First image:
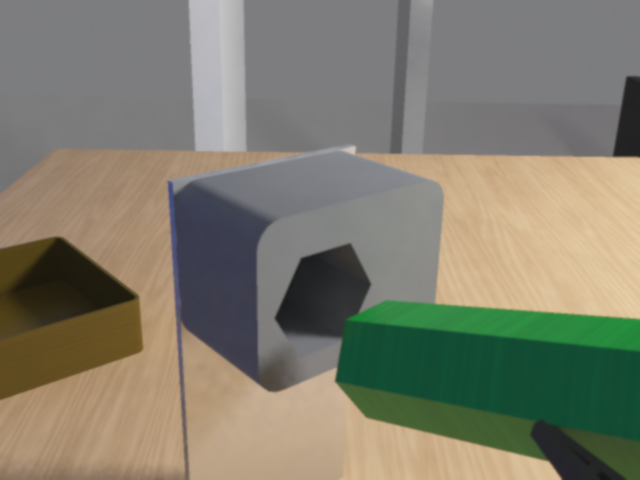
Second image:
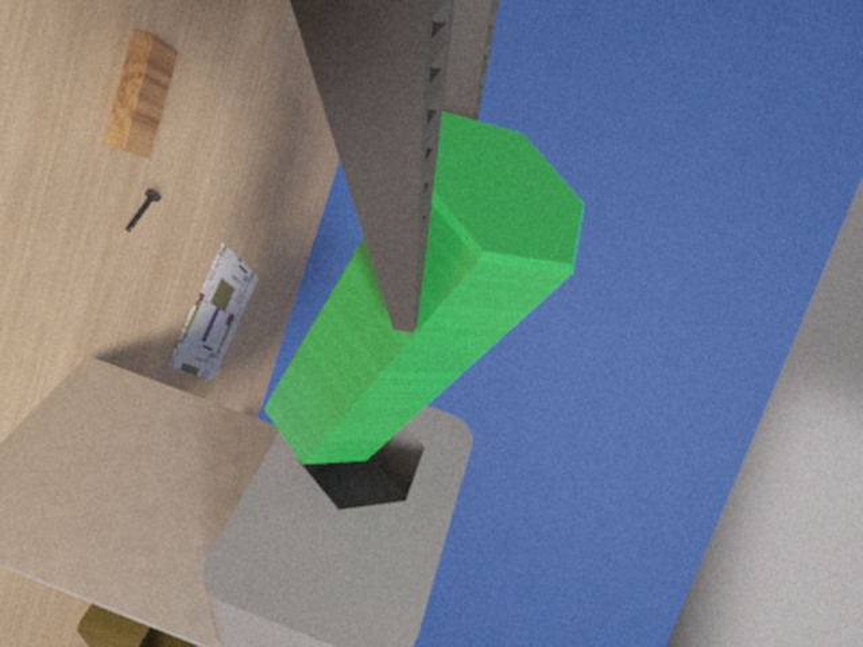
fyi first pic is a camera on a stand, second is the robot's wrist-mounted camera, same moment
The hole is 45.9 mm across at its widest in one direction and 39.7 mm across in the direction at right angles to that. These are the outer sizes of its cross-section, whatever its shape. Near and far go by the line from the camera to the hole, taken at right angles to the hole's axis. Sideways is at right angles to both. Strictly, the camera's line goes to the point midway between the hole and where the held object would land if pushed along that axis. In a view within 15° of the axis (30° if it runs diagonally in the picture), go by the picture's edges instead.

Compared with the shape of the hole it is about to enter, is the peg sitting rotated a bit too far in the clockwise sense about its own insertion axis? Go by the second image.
No
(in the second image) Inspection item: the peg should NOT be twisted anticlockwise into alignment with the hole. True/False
True
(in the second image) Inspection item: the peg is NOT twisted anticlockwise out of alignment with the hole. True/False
False
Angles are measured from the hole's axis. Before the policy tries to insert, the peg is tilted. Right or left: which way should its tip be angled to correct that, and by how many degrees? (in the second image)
Right, 16 degrees
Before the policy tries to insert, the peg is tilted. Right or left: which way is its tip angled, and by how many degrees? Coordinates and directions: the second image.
Left, 16 degrees
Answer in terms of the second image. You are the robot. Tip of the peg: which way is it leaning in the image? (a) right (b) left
b
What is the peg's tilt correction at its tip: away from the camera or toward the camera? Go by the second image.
The tip needs 9° toward the camera.
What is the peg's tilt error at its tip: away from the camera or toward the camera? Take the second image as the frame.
The tip is off by 9° away from the camera.
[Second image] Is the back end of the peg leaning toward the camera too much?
Yes
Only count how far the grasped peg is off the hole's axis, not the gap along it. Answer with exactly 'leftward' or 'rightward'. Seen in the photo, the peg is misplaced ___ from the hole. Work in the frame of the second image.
leftward
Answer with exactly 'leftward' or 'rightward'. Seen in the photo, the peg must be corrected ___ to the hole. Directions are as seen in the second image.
rightward
